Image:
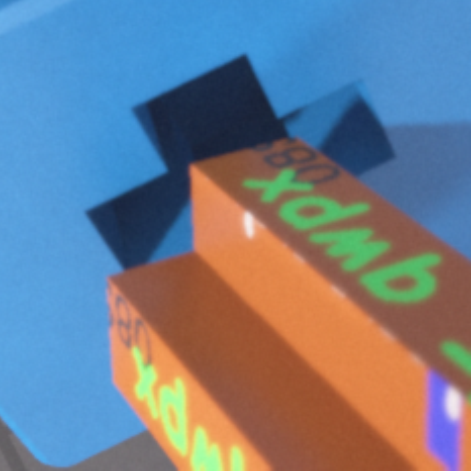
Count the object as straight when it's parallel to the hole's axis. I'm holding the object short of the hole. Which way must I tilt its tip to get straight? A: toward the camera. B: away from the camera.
A

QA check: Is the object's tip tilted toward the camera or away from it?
The tip is tilted 9.7° away from the camera.

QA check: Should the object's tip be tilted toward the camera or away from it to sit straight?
The tip should be tilted 9.7° toward the camera.

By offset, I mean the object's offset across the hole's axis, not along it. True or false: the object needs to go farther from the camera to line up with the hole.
False

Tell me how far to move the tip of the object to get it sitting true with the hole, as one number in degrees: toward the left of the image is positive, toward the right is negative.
-17.4°

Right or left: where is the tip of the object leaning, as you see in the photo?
left

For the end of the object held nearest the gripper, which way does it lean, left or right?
right

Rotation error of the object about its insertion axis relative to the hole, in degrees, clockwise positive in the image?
+25.3

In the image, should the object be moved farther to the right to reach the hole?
Yes
